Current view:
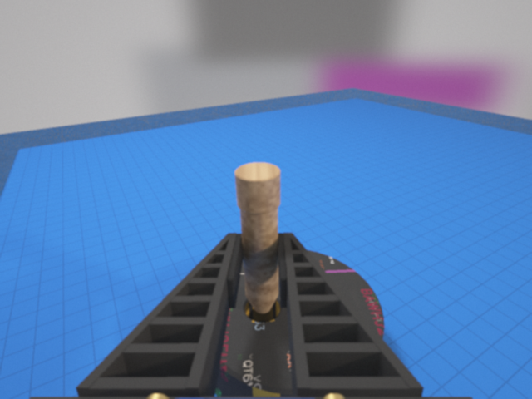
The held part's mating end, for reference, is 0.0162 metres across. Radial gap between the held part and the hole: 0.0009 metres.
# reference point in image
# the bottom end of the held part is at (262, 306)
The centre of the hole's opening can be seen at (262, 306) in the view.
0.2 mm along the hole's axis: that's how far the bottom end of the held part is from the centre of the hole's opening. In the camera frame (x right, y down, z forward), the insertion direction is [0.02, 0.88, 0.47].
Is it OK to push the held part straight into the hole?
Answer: Yes. It's lined up and straight, so slide it straight in.
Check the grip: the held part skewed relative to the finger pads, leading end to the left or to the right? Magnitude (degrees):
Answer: 0°
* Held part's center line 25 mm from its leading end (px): (261, 268)
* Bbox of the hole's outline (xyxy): [245, 294, 280, 321]
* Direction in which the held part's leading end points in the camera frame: [0.02, 0.88, 0.48]
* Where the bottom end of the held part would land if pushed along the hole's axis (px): (262, 306)
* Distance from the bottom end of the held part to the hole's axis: 0.0 mm
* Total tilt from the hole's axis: 0°
